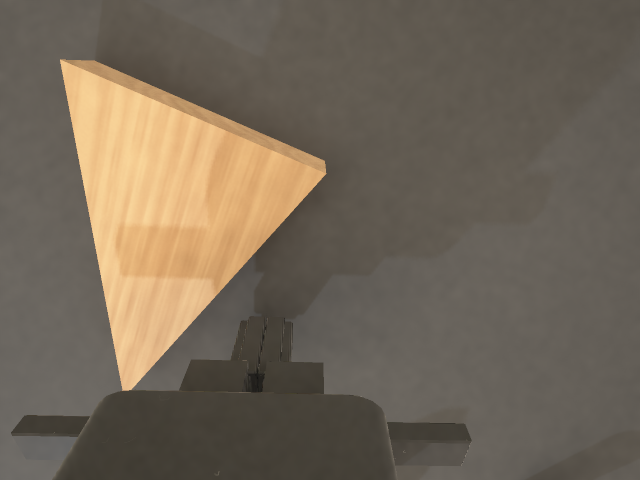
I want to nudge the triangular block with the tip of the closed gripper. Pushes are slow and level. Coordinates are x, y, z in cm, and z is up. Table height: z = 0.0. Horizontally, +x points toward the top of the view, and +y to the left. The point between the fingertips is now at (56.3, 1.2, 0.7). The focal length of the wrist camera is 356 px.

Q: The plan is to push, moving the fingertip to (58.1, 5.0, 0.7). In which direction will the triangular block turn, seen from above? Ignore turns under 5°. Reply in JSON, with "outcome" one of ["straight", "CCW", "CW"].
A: {"outcome": "CW"}
